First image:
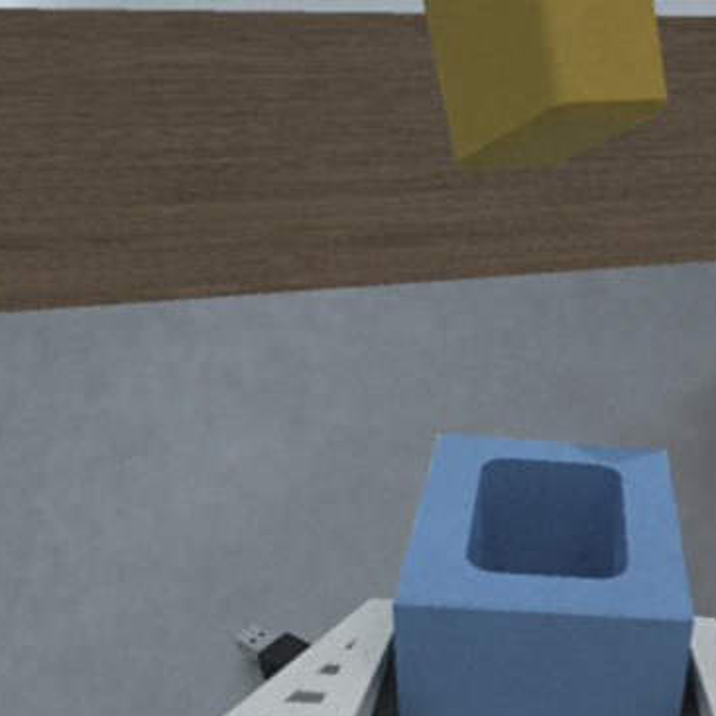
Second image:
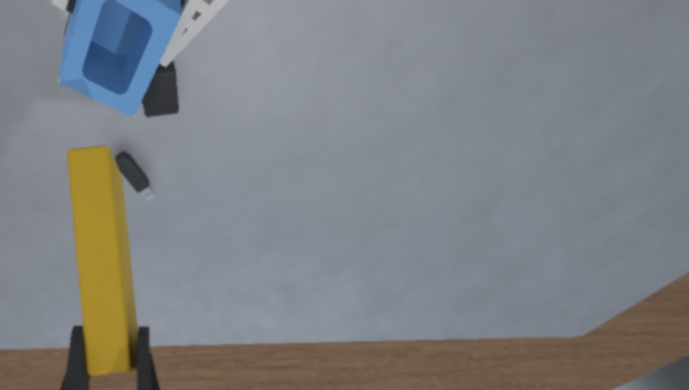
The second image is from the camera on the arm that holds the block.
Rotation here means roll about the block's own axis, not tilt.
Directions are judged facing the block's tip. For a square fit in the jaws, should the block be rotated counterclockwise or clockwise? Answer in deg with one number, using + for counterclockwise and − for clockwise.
+8.3
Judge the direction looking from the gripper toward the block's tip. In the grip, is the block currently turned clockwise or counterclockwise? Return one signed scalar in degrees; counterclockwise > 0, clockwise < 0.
+8.3
